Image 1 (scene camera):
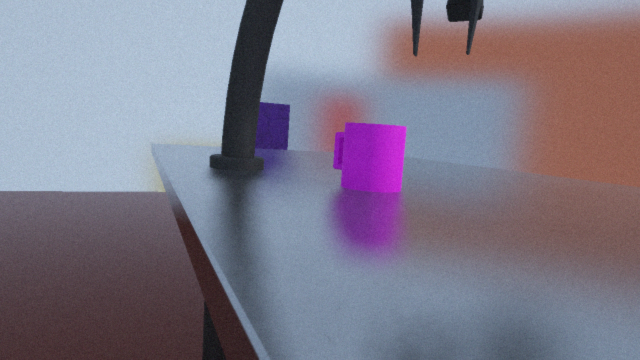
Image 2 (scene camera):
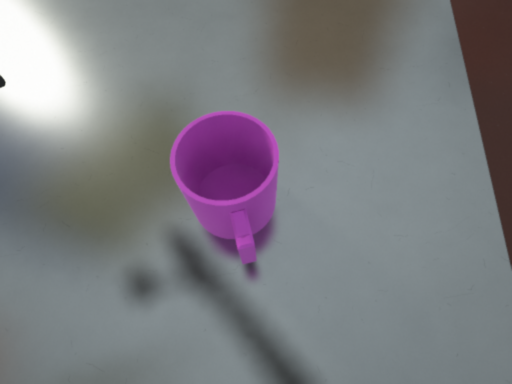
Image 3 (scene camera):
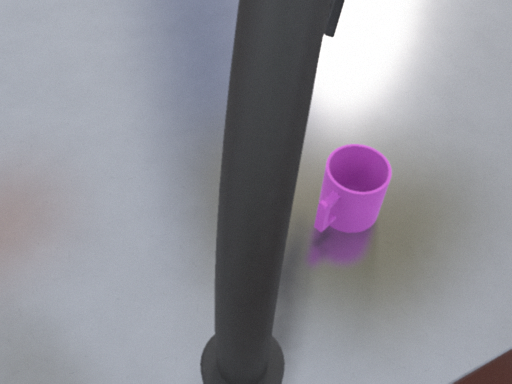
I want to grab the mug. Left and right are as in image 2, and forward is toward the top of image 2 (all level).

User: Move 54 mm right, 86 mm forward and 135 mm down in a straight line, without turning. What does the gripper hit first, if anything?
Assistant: Nothing
